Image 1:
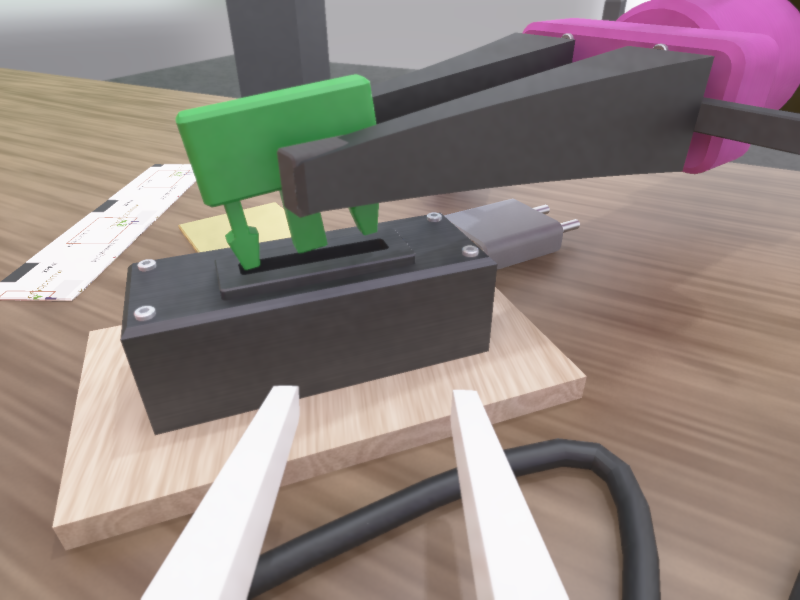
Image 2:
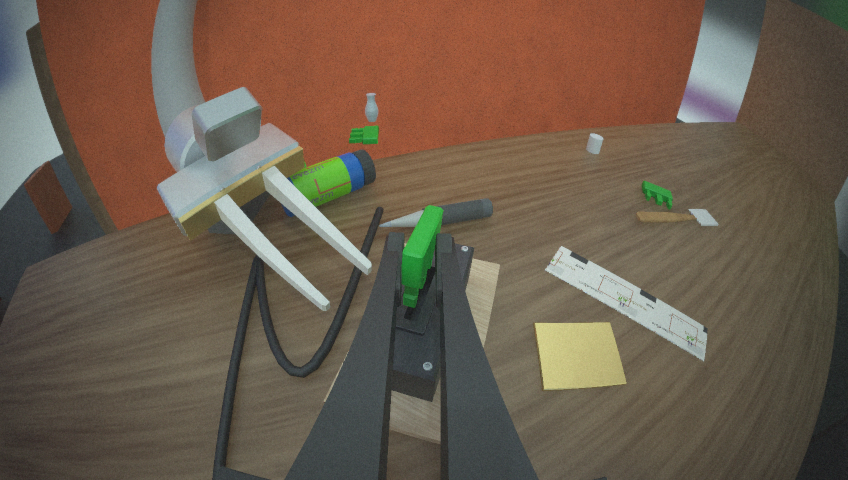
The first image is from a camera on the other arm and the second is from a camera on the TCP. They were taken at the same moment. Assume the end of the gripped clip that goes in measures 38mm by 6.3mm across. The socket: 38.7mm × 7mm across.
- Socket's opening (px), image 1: x=315, y=255
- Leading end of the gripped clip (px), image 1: x=310, y=245
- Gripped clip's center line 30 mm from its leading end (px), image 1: x=281, y=124
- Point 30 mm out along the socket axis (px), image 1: x=302, y=139
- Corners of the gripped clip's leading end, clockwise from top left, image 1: x=241, y=259, x=370, y=223, x=378, y=231, x=244, y=270
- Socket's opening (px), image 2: x=421, y=291
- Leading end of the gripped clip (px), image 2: x=418, y=283
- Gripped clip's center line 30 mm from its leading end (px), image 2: x=423, y=238
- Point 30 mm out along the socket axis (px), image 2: x=422, y=251
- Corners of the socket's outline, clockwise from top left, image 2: x=425, y=264, x=436, y=267, x=416, y=321, x=403, y=318
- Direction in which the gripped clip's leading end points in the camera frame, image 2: [-0.08, 0.80, 0.59]
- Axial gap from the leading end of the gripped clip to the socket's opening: 4 mm
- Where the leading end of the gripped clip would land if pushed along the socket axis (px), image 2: x=418, y=288
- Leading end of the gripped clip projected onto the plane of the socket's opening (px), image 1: x=312, y=260

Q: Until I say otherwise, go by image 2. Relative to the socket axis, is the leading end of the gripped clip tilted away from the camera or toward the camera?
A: Toward

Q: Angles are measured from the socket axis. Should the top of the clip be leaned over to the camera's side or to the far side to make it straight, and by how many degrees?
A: To the camera's side, 5.3 degrees.

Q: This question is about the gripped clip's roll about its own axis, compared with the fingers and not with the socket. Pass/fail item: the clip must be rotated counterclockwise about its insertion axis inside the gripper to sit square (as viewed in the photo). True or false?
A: True

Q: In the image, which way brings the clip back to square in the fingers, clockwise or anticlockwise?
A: anticlockwise

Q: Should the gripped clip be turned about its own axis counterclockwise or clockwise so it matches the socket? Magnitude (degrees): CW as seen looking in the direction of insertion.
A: Clockwise, 1.2 deg

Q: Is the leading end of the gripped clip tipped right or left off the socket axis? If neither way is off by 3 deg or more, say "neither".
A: Left

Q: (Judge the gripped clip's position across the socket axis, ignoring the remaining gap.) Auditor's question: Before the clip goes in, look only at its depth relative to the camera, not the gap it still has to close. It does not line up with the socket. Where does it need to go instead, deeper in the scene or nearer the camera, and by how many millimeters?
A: Nearer the camera, 2 mm
